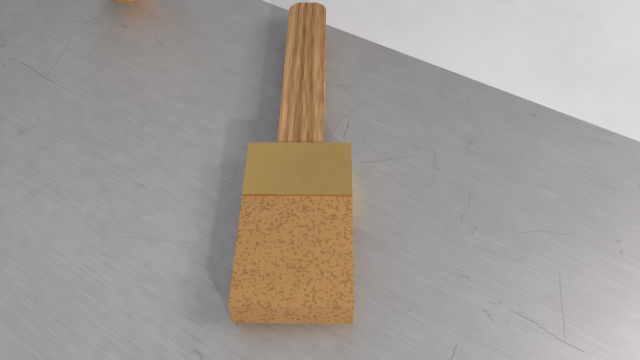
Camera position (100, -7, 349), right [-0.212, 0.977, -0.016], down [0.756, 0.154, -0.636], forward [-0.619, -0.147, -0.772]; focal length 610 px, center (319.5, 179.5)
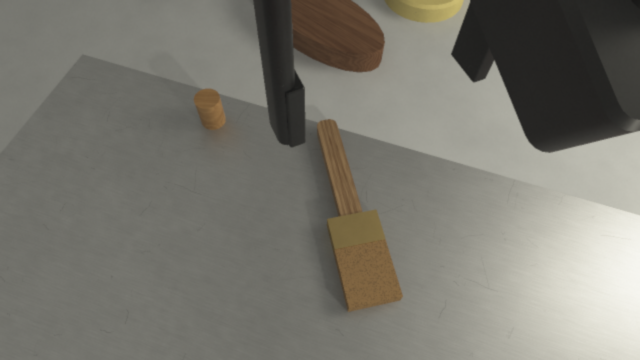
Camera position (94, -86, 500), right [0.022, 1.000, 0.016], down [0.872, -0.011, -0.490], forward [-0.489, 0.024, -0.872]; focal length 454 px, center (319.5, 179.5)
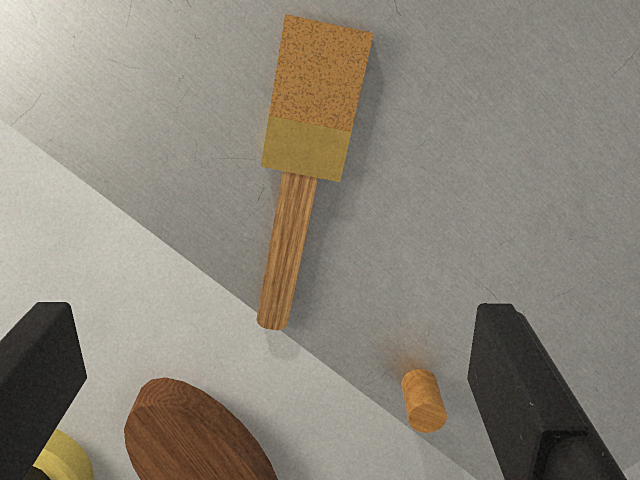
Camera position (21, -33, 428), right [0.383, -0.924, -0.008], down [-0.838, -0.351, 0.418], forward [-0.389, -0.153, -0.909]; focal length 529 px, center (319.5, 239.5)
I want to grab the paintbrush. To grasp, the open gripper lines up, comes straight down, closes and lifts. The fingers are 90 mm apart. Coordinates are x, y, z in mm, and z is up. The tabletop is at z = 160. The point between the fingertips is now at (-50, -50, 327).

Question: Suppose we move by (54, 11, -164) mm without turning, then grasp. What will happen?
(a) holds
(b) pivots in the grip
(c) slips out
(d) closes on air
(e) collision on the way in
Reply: a
